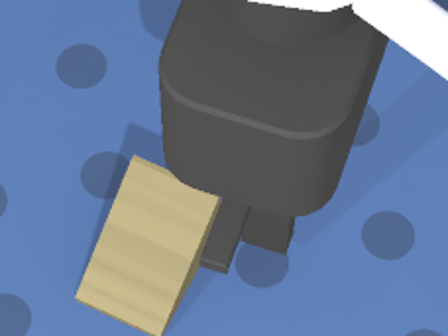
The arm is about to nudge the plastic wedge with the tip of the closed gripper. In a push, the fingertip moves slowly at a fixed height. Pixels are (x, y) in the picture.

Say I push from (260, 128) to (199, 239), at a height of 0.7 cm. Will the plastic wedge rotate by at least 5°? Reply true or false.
true
